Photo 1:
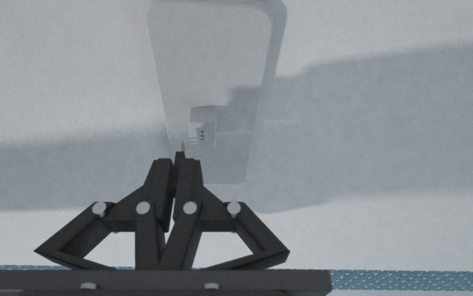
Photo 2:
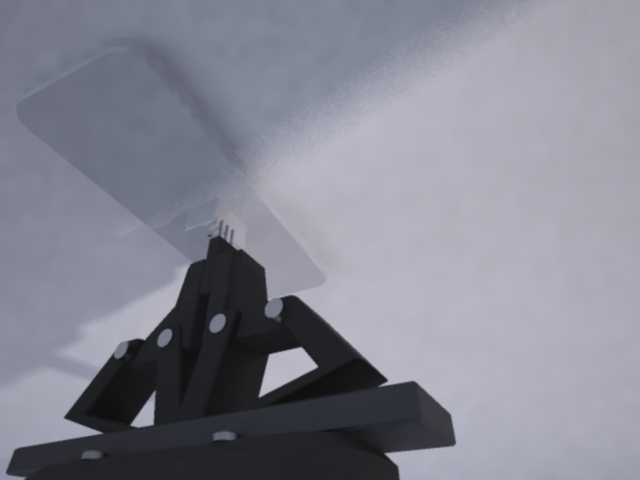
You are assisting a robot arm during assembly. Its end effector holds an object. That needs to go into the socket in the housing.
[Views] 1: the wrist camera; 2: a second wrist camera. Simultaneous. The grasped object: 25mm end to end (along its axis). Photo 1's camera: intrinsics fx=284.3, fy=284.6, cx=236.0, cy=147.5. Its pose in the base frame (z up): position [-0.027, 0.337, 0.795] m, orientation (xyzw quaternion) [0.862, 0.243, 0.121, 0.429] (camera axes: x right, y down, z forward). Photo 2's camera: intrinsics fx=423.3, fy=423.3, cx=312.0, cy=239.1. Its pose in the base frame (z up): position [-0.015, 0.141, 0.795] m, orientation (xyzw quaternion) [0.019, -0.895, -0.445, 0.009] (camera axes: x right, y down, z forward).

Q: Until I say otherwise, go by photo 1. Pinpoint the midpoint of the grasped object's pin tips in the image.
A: [183, 144]
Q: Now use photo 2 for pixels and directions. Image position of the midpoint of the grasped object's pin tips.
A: [227, 225]
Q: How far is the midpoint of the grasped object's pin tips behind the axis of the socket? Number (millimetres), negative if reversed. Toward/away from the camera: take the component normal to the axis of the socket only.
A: -9.7
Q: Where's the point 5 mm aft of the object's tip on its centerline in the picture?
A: [225, 239]
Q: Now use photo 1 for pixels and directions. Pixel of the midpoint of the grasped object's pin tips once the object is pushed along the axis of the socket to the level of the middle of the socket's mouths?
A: [183, 142]
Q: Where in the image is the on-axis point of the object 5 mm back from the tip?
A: [182, 153]
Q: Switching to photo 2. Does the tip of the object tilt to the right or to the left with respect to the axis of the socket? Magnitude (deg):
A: 0 degrees
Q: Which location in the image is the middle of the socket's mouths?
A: [214, 240]
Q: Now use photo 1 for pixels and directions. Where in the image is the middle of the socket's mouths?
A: [202, 135]
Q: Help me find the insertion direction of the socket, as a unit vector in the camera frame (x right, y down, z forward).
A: [0.00, -0.80, 0.60]
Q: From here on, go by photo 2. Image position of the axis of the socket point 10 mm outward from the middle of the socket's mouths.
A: [210, 267]
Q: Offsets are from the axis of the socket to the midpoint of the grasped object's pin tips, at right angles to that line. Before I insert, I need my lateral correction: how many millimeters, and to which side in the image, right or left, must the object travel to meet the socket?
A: 3.0 mm, left
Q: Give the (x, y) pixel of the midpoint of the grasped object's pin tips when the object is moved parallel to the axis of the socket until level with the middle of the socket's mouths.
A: [228, 223]
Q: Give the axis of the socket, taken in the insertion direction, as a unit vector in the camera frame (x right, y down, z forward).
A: [0.00, -0.80, 0.60]
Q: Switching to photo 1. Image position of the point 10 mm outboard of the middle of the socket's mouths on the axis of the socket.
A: [200, 154]
